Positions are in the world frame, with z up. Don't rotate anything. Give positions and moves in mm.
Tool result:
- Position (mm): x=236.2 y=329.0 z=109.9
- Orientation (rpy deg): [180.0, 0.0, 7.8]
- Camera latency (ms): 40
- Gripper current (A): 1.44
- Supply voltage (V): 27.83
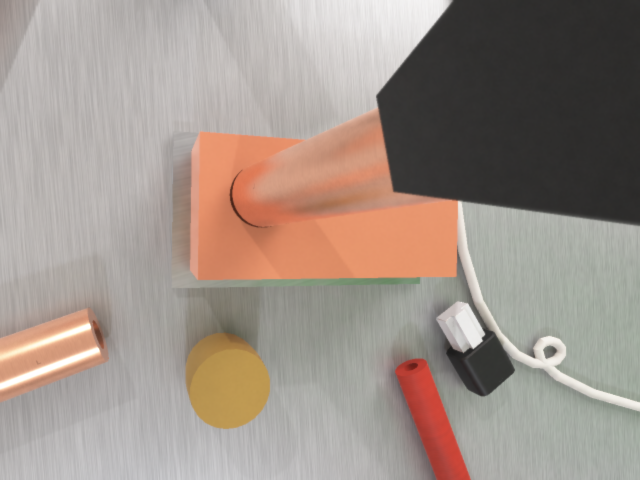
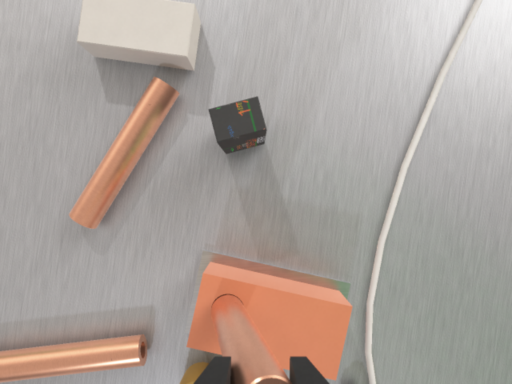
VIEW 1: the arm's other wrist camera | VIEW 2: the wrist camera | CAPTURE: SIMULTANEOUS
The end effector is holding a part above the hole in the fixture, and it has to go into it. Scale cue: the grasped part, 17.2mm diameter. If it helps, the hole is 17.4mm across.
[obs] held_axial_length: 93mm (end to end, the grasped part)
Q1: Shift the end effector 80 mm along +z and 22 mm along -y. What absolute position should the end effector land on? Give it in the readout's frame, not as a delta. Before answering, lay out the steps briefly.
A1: Now at x=236.2 y=329.0 z=109.9
Move by x=0.0 y=-22.0 z=80.0
x: 236.2 + 0.0 = 236.2
y: 329.0 - 22.0 = 307.0
z: 109.9 + 80.0 = 189.9
So: x=236.2 y=307.0 z=189.9
